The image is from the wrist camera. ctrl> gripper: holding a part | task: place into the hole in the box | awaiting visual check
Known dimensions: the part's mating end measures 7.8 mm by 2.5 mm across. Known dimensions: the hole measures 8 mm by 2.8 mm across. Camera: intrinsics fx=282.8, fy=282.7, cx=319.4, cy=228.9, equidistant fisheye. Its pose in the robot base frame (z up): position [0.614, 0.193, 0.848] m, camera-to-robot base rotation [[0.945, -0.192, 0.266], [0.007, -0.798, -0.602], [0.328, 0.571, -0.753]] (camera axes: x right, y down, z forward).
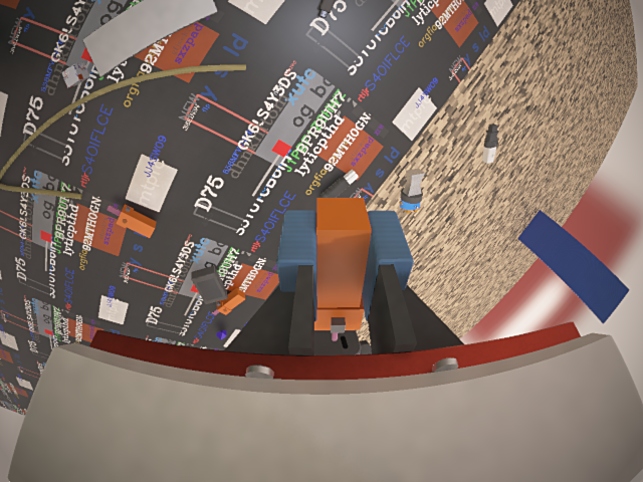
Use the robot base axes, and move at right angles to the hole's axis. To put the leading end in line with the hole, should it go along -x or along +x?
+x
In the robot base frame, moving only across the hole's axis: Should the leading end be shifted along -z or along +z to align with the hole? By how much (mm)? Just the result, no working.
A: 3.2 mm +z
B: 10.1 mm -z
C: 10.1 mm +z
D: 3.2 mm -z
D
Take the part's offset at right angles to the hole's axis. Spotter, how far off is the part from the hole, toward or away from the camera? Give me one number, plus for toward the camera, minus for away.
+6.0 mm
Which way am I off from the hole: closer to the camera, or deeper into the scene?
Closer to the camera.
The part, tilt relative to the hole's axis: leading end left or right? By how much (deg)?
0 degrees
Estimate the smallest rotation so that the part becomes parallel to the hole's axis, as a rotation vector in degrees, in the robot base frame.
[0, 0, 0]
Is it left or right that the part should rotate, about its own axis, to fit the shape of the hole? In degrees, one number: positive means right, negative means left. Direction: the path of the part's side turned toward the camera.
+11
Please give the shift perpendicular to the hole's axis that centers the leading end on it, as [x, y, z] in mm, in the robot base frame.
[7.1, 0.1, -3.2]
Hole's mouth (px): x=344, y=342
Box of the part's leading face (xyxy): [331, 326, 337, 341]
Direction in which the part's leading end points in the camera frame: [0.00, 0.80, 0.60]
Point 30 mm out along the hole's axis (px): x=348, y=306
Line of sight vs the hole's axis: 30 degrees
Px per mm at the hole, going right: 2.0
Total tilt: 0 degrees
